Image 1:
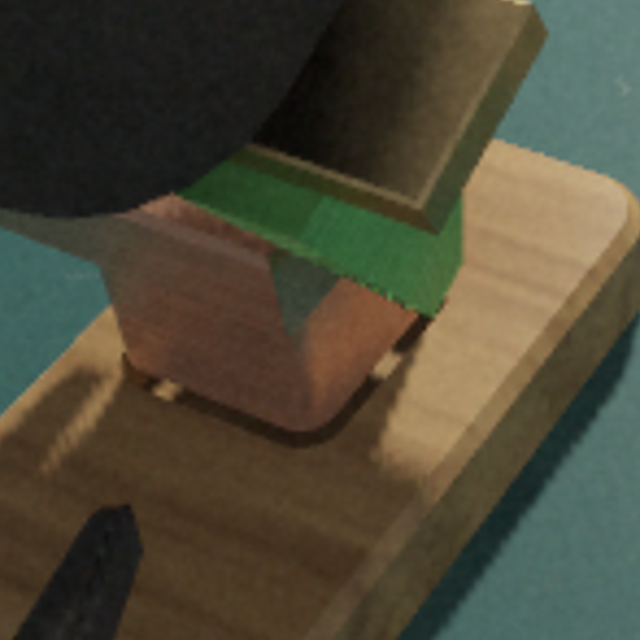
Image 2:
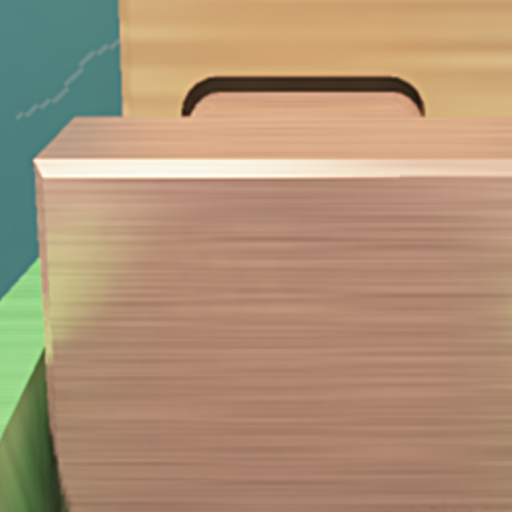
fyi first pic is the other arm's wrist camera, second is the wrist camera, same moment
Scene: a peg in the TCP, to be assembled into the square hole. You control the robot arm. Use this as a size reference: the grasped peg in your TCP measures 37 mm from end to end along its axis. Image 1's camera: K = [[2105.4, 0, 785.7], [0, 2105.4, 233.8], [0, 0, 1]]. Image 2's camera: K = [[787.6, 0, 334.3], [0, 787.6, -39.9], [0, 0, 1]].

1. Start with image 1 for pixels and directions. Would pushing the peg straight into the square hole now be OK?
Yes. It's lined up and straight, so guide it straight in.
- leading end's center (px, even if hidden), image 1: (285, 322)
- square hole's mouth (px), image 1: (285, 328)
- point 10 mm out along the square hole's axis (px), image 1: (271, 270)
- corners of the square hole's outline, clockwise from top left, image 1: (257, 210), (462, 285), (317, 459), (101, 372)
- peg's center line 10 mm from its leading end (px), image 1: (271, 264)
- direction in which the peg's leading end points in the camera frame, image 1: [0.01, 0.71, 0.70]
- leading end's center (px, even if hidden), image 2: (306, 199)
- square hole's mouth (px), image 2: (303, 192)
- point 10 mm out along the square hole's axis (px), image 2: (300, 229)
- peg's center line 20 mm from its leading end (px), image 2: (300, 285)
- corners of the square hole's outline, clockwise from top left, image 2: (179, 75), (426, 75), (422, 305), (186, 305)
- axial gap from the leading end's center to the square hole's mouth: 1.5 mm
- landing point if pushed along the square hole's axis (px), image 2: (307, 194)
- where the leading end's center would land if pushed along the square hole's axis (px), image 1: (287, 330)
